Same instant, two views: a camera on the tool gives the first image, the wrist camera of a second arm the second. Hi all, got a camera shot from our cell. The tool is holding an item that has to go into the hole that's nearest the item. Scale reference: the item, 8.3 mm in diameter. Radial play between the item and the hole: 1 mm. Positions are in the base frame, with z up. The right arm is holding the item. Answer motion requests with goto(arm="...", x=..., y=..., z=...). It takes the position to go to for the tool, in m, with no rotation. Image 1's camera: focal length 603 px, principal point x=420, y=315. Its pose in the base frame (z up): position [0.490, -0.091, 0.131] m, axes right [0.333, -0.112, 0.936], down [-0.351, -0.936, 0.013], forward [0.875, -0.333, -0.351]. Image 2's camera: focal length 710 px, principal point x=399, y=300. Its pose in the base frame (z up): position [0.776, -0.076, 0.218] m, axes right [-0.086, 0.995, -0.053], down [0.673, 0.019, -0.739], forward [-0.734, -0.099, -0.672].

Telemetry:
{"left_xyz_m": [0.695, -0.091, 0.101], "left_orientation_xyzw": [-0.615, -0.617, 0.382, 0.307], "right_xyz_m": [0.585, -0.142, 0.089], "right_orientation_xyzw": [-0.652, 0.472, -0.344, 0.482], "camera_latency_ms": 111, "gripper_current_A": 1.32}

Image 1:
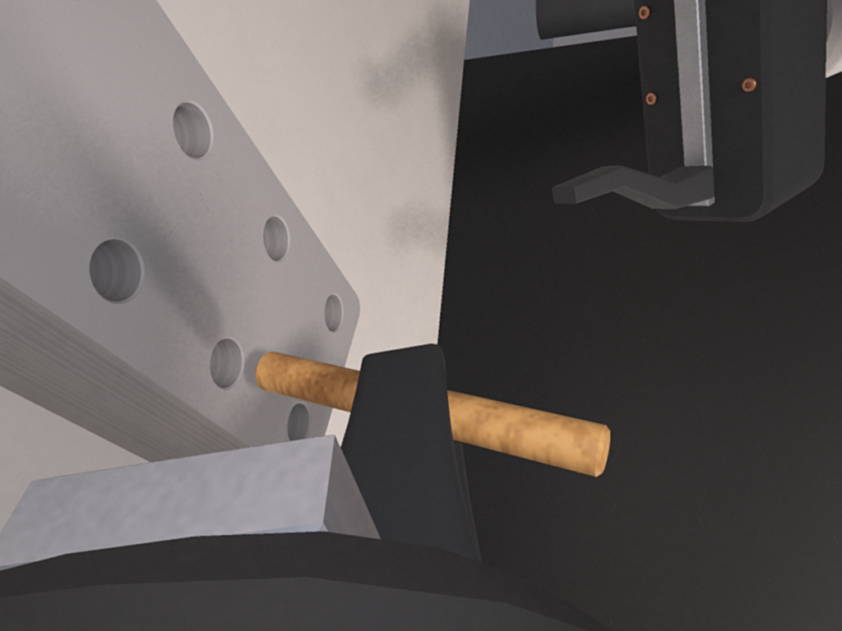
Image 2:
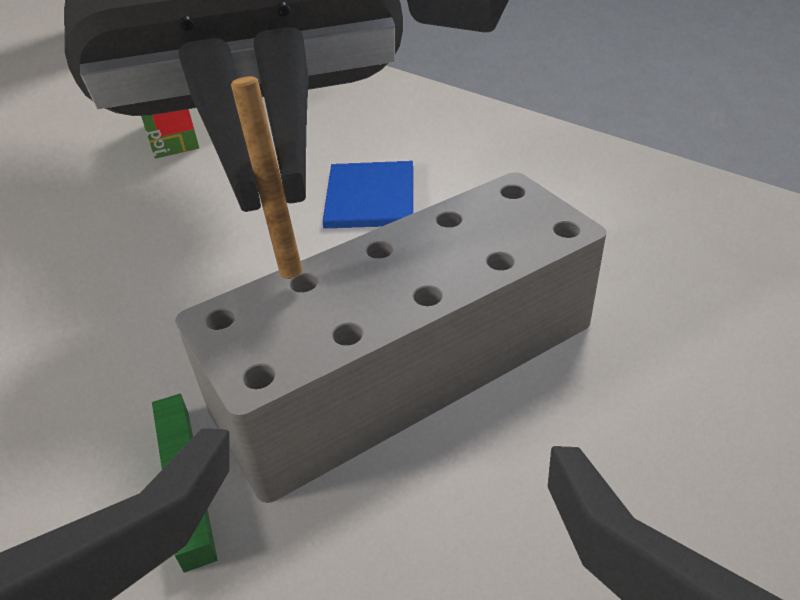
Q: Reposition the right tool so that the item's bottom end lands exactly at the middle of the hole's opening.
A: goto(arm="right", x=0.582, y=-0.139, z=0.082)

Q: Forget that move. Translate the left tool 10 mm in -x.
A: goto(arm="left", x=0.685, y=-0.091, z=0.101)
